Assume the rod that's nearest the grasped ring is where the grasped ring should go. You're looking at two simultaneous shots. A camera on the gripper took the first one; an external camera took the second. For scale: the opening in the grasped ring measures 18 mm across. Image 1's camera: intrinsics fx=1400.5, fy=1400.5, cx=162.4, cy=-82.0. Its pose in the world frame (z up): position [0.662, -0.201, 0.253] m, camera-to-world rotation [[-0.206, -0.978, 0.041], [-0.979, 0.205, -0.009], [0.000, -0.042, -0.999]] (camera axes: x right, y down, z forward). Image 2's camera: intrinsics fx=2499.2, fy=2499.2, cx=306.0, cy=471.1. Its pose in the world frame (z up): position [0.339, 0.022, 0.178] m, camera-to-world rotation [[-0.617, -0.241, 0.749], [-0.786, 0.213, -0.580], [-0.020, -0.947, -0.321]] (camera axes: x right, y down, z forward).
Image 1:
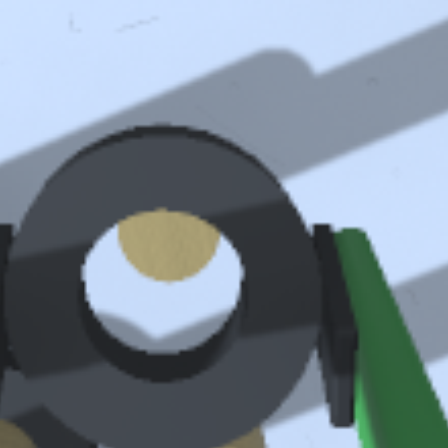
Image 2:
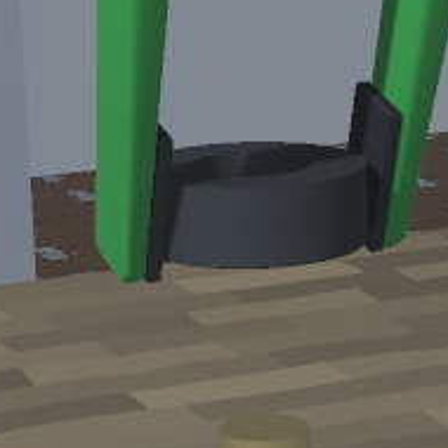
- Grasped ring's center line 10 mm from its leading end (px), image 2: (251, 175)
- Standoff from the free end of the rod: 29 mm
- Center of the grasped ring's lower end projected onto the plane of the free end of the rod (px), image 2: (258, 427)
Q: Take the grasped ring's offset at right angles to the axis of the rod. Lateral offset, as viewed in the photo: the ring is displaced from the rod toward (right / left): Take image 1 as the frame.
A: Left
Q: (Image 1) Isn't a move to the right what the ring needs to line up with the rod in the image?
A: Yes
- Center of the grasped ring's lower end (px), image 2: (253, 241)
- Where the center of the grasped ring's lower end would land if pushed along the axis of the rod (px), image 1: (162, 227)
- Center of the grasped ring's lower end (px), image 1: (162, 273)
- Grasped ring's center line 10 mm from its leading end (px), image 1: (163, 292)
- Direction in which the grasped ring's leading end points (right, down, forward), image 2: [0.02, 0.95, 0.32]
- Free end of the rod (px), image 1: (169, 230)
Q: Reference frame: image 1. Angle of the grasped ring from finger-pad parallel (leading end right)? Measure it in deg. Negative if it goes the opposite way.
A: 0
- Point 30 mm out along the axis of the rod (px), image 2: (259, 233)
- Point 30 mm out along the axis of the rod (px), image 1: (170, 278)
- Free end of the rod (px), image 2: (264, 427)
